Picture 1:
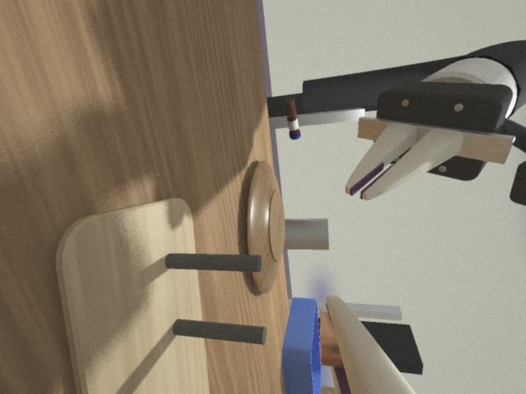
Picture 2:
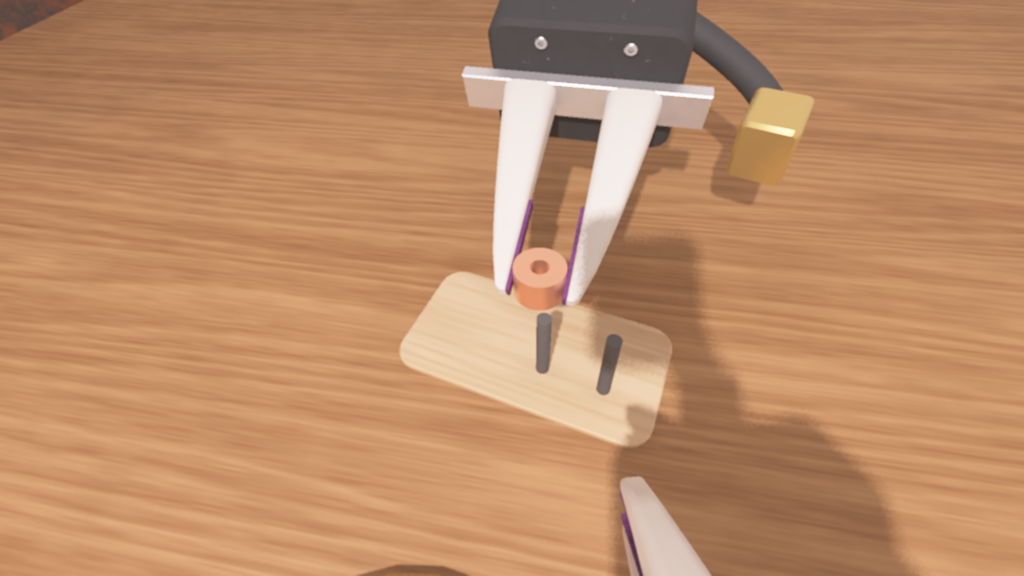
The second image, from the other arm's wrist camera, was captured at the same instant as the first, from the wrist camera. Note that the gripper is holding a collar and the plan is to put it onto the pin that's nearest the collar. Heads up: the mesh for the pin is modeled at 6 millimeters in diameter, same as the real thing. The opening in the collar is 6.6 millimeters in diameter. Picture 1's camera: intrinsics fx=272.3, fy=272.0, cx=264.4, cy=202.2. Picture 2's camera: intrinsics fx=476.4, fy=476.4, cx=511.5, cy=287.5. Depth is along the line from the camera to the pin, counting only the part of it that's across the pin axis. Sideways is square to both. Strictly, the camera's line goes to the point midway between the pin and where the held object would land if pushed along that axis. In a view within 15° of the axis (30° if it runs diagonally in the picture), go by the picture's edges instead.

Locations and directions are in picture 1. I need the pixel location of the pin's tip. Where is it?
[264, 335]
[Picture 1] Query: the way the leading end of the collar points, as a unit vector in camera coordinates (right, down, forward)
[-0.97, 0.03, 0.26]
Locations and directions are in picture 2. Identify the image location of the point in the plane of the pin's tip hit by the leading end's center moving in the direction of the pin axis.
[538, 325]
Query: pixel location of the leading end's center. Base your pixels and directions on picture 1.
[321, 336]
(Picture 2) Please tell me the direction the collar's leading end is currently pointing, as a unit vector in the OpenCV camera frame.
[0.03, 0.65, 0.76]
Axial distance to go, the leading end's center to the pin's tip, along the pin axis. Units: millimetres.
20.4 mm
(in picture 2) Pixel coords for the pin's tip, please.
[544, 318]
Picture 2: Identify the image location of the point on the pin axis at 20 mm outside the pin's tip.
[545, 284]
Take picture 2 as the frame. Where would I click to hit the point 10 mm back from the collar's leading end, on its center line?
[539, 271]
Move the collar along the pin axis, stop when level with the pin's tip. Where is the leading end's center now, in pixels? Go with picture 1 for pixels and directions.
[267, 331]
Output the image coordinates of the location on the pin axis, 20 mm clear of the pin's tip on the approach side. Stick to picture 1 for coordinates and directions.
[319, 341]
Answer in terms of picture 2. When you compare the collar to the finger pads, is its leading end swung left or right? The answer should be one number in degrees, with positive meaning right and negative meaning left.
0.0
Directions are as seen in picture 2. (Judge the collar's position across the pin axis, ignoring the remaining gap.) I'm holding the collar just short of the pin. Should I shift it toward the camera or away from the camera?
I should shift it away from the camera.
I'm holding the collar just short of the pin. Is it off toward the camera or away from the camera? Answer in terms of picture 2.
It's off toward the camera.
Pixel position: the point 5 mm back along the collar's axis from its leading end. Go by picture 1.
[335, 338]
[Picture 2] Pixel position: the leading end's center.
[539, 290]
